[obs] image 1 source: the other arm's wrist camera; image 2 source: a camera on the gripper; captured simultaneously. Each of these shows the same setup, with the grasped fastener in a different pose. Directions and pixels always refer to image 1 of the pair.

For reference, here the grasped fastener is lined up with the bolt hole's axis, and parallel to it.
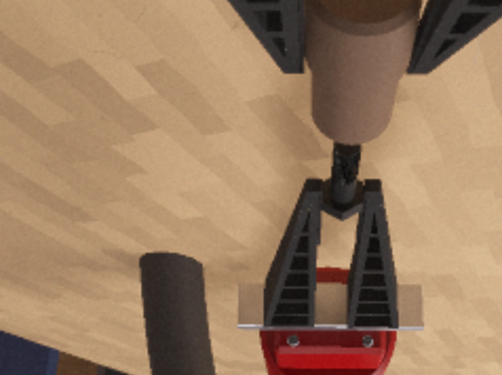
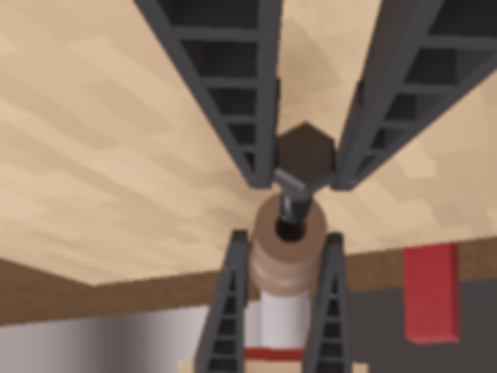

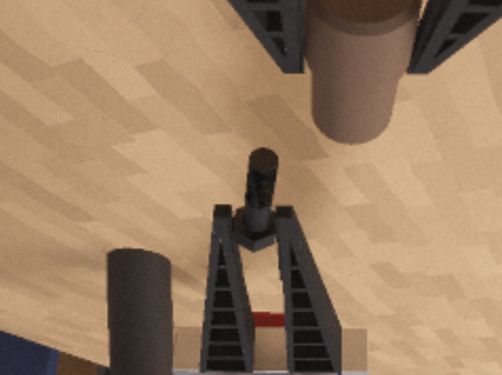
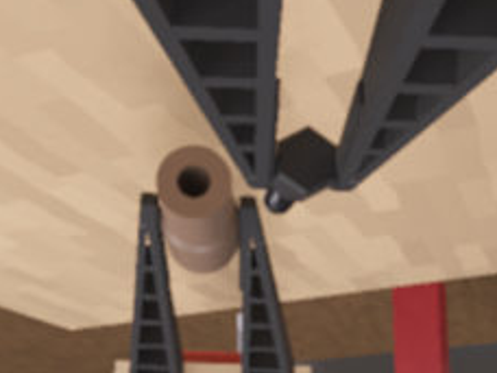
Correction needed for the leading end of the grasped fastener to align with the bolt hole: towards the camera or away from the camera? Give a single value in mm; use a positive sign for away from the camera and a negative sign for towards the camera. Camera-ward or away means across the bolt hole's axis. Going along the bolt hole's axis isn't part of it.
8.3

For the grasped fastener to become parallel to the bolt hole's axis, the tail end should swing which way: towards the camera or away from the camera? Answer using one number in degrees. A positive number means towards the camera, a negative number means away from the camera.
-10.0

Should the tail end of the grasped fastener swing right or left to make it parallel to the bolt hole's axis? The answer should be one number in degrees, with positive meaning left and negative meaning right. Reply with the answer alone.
-7.7
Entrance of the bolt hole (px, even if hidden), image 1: (351, 108)
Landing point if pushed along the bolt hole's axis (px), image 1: (261, 138)

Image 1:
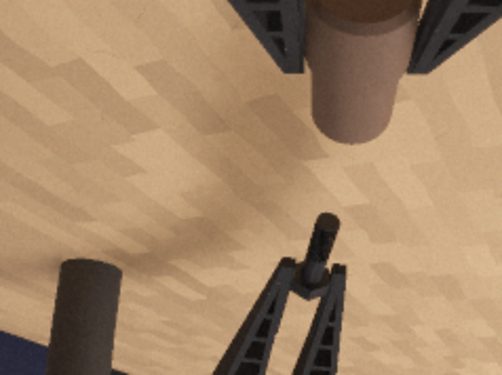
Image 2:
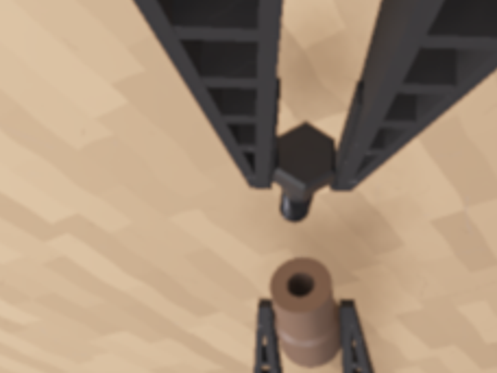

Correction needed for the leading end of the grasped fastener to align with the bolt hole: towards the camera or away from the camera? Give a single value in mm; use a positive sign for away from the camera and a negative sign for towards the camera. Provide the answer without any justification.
7.1

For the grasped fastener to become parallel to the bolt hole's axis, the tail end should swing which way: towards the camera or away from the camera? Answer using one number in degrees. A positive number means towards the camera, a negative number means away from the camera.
-17.3

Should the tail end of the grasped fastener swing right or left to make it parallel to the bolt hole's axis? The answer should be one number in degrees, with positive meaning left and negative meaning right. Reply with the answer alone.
-9.0
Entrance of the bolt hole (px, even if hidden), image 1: (351, 108)
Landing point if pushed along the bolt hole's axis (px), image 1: (334, 132)

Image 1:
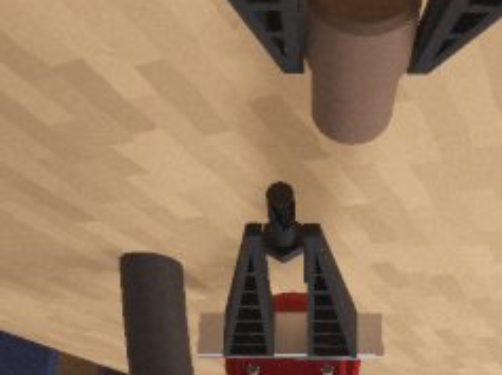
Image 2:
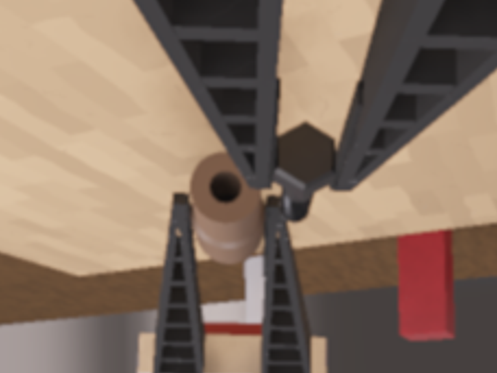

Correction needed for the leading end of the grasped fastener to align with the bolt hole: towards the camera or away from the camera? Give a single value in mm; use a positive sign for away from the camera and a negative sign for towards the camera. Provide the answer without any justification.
12.5

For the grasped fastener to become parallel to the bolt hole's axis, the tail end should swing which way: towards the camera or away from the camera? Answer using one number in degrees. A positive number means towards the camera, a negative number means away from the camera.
0.1

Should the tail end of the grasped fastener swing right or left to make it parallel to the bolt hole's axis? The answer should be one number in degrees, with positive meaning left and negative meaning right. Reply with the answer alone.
0.0
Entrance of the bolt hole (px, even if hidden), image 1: (351, 108)
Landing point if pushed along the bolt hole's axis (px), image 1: (276, 152)
